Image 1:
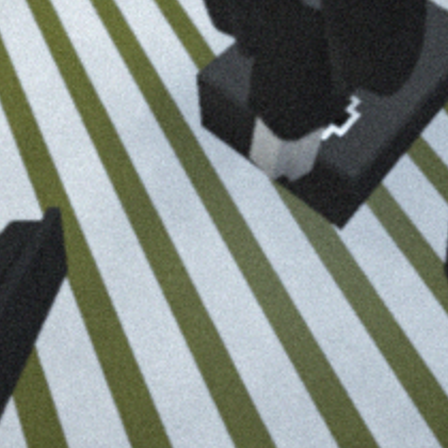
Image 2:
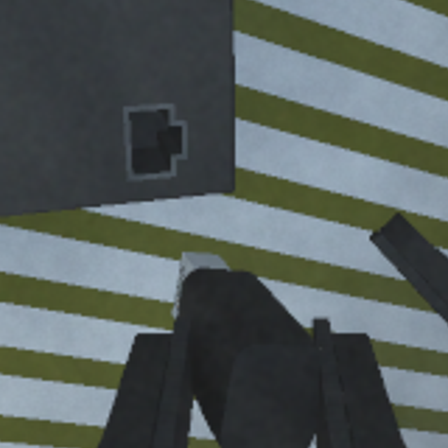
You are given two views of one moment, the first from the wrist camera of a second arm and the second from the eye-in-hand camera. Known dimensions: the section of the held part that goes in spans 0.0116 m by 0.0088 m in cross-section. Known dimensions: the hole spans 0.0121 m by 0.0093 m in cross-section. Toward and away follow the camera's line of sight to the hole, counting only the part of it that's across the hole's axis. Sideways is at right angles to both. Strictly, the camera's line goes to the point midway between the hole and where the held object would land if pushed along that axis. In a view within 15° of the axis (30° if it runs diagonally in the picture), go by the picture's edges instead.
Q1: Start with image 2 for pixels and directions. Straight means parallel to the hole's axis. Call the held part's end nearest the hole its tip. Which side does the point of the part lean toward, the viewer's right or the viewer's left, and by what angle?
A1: The viewer's left, 4°

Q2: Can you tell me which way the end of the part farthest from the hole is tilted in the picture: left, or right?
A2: Right

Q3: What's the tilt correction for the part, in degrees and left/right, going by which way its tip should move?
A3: 4° right

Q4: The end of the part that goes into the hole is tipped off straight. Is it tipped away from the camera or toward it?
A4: away

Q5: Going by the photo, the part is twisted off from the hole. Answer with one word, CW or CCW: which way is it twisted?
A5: CW

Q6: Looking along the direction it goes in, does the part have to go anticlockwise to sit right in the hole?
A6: Yes

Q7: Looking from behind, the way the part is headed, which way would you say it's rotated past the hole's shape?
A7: Clockwise.

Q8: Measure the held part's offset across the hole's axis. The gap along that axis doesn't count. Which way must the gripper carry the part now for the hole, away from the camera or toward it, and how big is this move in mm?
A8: Toward the camera, 23 mm.

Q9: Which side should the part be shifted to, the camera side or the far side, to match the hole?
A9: The camera side, 23 mm.

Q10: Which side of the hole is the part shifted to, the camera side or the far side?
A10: The far side, 23 mm.
